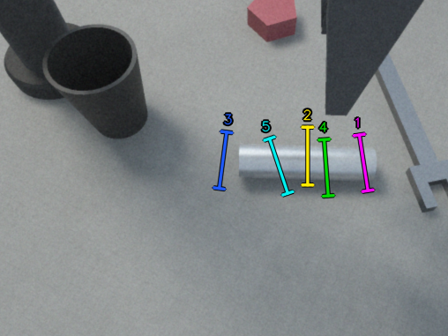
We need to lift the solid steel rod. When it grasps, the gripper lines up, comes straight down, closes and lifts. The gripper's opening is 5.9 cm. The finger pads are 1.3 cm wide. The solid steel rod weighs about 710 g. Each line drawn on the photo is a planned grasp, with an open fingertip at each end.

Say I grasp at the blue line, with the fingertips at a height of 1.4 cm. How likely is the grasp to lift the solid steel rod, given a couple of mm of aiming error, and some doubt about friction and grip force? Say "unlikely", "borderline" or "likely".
unlikely
